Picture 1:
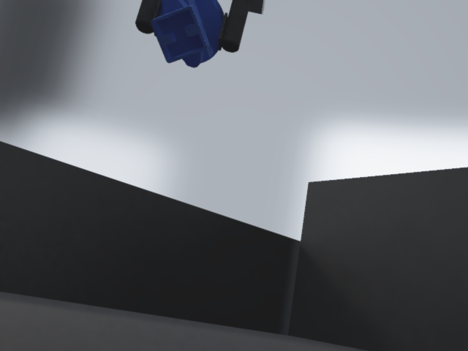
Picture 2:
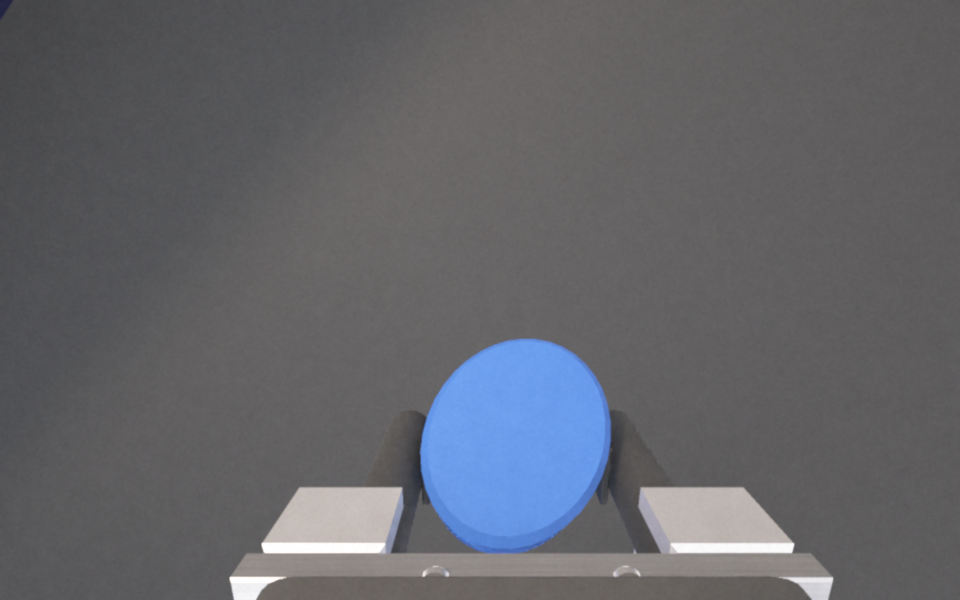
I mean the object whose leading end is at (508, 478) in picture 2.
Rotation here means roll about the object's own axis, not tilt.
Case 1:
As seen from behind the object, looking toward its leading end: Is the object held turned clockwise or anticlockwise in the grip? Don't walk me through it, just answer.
clockwise
